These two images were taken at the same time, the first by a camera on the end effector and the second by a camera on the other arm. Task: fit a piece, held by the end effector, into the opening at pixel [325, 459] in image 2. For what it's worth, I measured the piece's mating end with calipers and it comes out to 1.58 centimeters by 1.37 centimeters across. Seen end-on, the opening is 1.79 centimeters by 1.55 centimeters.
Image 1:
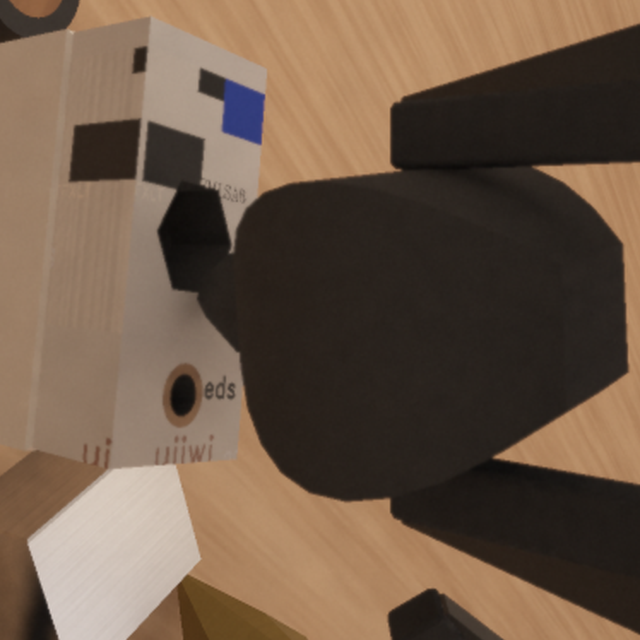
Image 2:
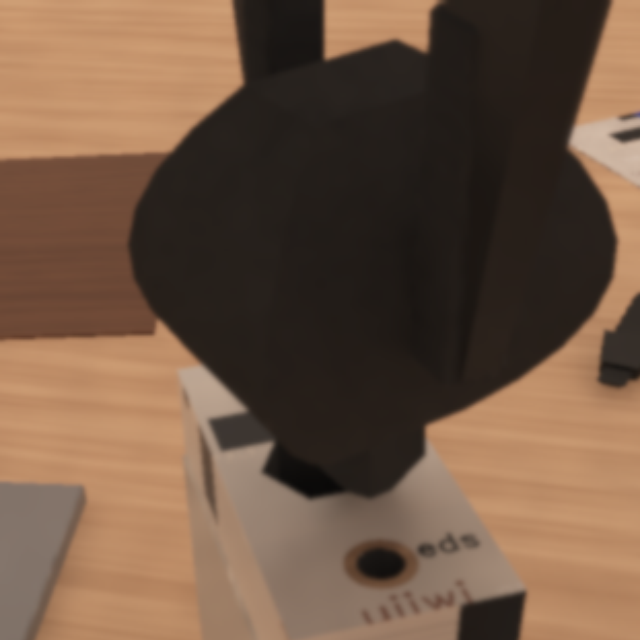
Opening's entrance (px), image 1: (196, 238)
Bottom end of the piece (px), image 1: (210, 295)
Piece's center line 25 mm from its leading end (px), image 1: (368, 306)
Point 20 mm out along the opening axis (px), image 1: (321, 240)
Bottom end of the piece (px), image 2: (369, 483)
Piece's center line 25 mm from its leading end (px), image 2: (364, 310)
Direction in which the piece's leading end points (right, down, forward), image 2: [0.10, 0.72, 0.69]
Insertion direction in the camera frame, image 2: [0.06, 0.73, 0.69]
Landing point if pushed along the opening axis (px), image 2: (369, 488)
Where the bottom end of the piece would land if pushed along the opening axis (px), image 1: (206, 295)

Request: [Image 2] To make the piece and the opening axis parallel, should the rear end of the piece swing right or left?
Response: Right

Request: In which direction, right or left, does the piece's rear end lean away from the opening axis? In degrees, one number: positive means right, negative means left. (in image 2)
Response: -2.5

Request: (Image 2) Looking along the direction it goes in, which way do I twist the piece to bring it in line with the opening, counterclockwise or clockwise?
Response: Twist it 13.0° clockwise.

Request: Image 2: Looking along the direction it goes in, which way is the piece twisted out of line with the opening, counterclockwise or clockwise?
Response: It's twisted 13.0° counterclockwise out of line.

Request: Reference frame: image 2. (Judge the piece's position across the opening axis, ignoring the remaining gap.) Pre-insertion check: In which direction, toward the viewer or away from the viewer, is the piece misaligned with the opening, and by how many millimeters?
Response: Toward the viewer, 6.4 mm
